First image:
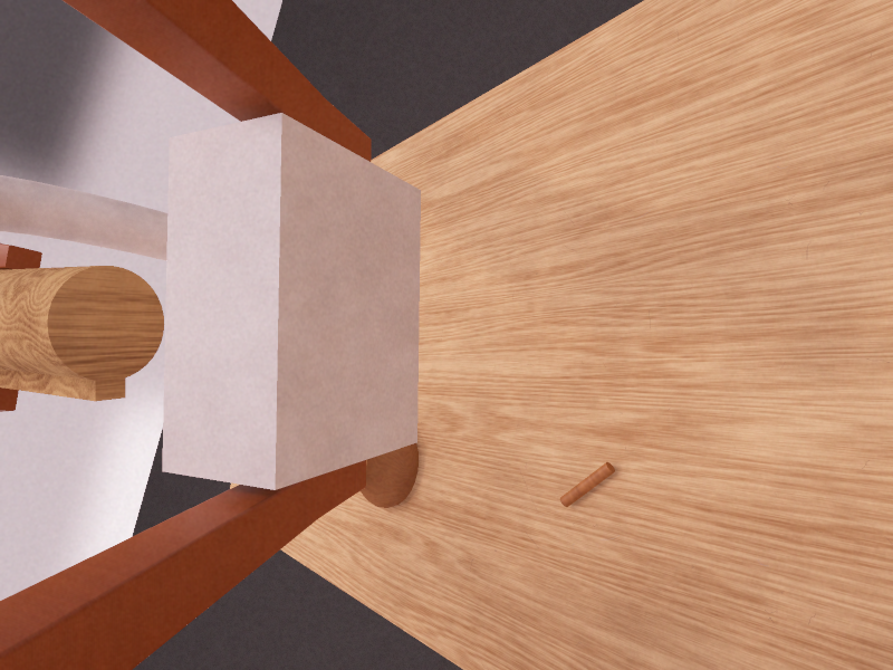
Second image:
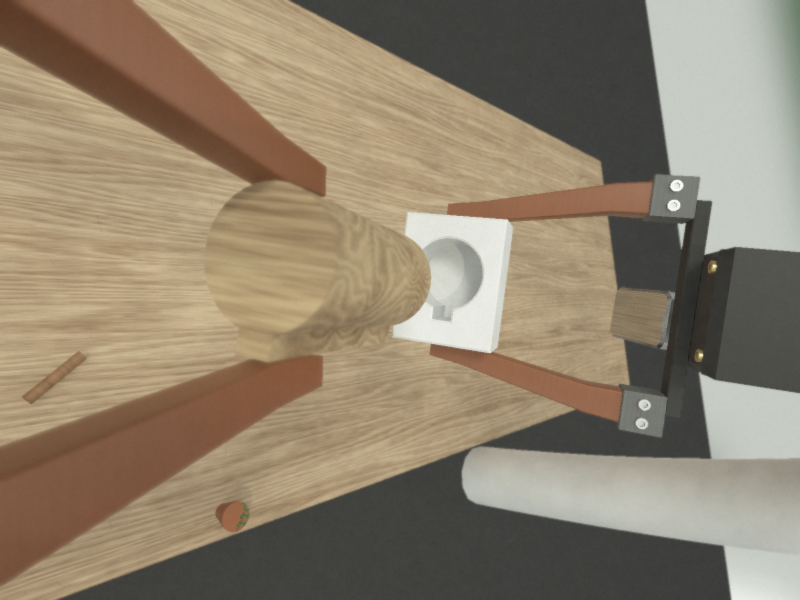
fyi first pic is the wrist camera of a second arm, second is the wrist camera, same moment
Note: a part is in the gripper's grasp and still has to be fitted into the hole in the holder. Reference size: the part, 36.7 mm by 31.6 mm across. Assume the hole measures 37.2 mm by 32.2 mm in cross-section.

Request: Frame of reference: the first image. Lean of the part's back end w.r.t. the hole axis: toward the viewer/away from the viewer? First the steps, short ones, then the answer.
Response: Tip at (111, 323)
50 mm back along its center line: (14, 320)
If it were straight, that would be at (9, 324)
The difference has a component of 5.0 px away from the viewer
At about 3.67 px/mm, that's 5.0 / 3.67 = 1.4 mm
Its back end leans asin(1.4 / 50) = 2° that way, so its tip points toward the viewer
Answer: Away
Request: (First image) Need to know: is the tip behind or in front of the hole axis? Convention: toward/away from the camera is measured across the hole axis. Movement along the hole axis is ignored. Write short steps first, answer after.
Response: The first image: tip at (111, 323), hole at (261, 297)
The second image: tip at (385, 278), hole at (446, 273)
Let g be the gap along the axis, d the offset away from the first image's camera, and s the offset downward in the first image
s ≈ 5.5 mm
In the first image it looks 39.2 mm out along the axis: 0.72 g - 0.7 d + 0.02 s = 39.2
In the second image it looks 19.5 mm out along the axis: 0.23 g + 0.97 d = 19.5
Solving: g = 60.0 mm, d = 5.9 mm
Answer: Behind
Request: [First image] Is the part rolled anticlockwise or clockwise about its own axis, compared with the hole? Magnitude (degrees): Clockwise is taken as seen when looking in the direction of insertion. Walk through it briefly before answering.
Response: Across its tip, its midline runs from (110, 390) to (112, 256)
Matched to the hole, that would run from (108, 390) to (114, 256)
So it's rolled about 2° clockwise
Answer: 2° clockwise
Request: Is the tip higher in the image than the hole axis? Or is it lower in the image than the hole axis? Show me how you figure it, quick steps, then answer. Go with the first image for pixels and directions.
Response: Tip at (111, 323), hole at (261, 297)
Gap along the axis ≈ 60.2 mm
Pushed straight in, it lands at (281, 322)
Its miss has a component of 25.0 px toward the bottom of the picture
Scale that way ≈ 4.53 px/mm
Offset = 25.0 / 4.53 = 5.5 mm
Answer: Lower
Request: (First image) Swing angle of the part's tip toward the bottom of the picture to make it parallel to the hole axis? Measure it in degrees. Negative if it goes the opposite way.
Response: -1
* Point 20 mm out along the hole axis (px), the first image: (195, 299)
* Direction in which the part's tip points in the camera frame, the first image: [0.89, 0.03, -0.45]
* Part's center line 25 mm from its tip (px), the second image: (354, 273)
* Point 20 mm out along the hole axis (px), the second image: (435, 271)
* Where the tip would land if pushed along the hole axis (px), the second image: (431, 283)
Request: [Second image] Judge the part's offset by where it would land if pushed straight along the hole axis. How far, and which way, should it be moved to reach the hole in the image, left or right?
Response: 7.0 mm right
